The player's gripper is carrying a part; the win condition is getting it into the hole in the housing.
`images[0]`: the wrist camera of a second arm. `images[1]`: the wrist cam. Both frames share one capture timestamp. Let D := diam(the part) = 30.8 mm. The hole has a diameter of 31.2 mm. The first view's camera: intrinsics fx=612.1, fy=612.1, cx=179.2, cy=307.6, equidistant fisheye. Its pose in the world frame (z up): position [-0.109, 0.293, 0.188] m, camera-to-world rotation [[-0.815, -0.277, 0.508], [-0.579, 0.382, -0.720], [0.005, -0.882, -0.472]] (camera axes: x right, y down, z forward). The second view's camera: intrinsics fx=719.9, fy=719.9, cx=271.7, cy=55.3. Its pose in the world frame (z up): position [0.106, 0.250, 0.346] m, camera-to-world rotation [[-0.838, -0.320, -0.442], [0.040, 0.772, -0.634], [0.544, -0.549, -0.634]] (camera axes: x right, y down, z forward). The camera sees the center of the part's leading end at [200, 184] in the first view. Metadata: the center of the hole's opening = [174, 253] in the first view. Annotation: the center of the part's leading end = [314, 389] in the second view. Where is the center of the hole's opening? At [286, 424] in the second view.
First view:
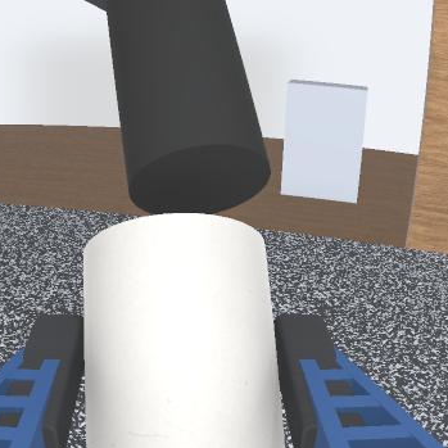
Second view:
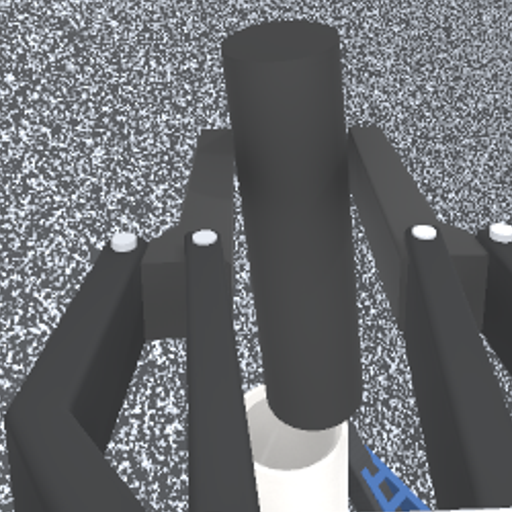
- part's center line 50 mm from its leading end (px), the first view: [168, 20]
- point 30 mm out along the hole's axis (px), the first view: [167, 137]
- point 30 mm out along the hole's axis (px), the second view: [284, 346]
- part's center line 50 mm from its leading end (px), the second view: [301, 258]
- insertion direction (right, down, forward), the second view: [0.03, 0.95, 0.30]
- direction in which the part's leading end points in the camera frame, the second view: [0.10, 0.93, 0.36]
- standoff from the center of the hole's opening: 13.1 mm
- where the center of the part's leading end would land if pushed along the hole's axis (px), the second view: [315, 422]
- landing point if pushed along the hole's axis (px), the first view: [204, 239]
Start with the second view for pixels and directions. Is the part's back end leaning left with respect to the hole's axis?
yes
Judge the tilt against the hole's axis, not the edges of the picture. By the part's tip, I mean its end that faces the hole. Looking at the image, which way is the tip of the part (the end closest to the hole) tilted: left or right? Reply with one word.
right
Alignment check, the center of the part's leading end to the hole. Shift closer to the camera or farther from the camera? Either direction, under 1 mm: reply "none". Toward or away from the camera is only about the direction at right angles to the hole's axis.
none
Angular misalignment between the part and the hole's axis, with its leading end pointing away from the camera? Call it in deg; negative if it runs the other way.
4
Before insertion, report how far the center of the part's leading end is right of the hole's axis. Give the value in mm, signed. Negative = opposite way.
9.1
